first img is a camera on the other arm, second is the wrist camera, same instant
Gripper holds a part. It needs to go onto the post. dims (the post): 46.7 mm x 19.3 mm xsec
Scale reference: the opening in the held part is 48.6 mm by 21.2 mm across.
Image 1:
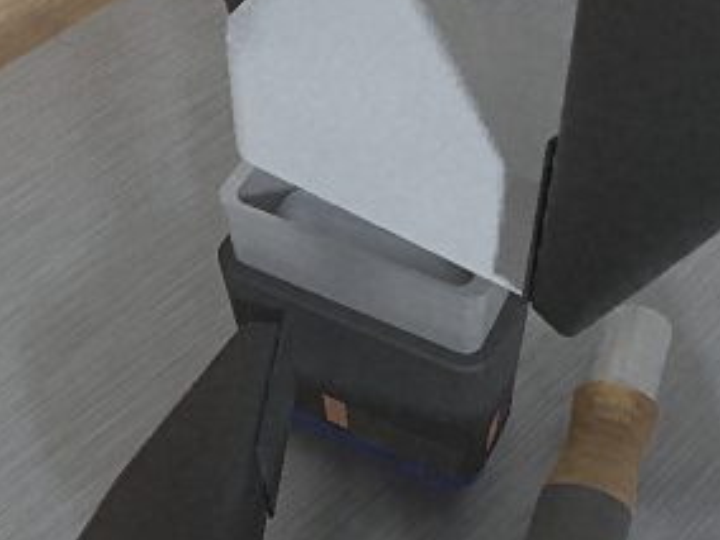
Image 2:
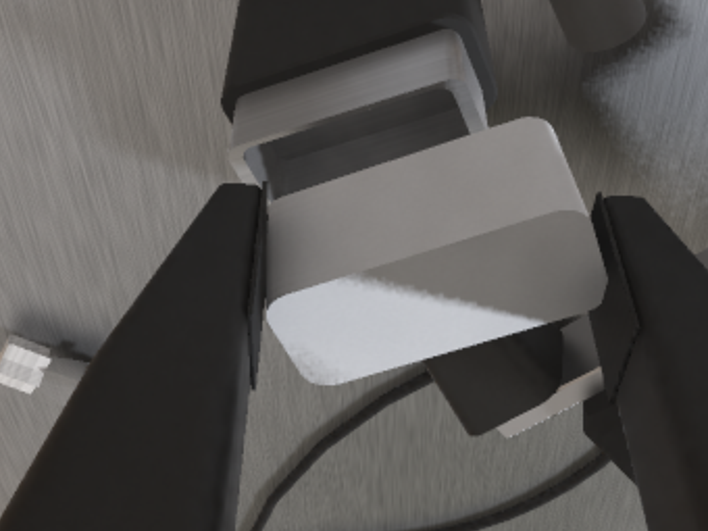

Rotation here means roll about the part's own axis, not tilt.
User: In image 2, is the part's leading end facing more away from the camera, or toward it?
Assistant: Away

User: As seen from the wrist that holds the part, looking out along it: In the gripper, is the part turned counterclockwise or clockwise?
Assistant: Counterclockwise

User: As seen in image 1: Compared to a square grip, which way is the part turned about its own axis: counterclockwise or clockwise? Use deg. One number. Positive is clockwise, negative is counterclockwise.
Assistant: -22

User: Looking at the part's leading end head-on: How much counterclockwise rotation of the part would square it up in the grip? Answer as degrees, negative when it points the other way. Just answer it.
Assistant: 22
